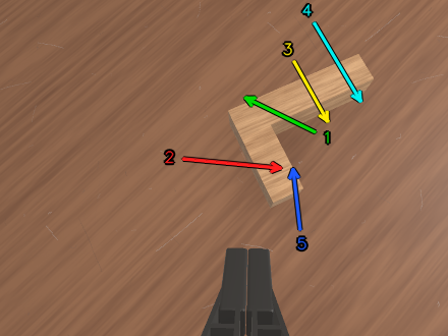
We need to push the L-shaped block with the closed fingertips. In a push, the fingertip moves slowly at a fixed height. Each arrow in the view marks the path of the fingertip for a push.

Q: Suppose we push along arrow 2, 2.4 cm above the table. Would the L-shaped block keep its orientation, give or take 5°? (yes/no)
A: no
